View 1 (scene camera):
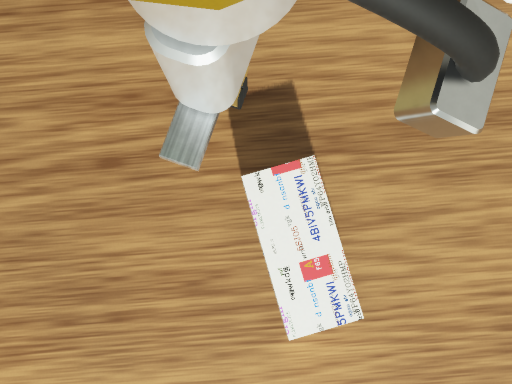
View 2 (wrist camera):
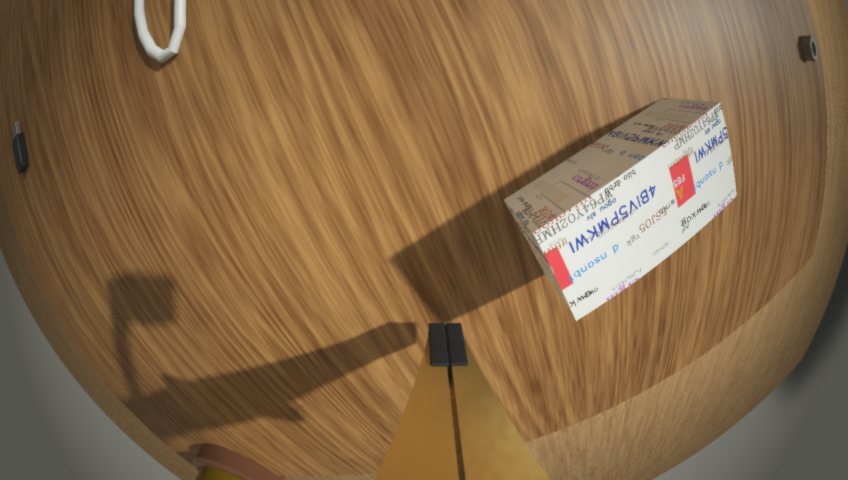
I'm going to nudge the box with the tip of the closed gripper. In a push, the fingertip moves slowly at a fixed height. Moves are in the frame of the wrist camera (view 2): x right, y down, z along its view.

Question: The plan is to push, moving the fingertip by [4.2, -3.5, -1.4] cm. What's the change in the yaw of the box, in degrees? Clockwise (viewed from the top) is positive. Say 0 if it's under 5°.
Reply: 0
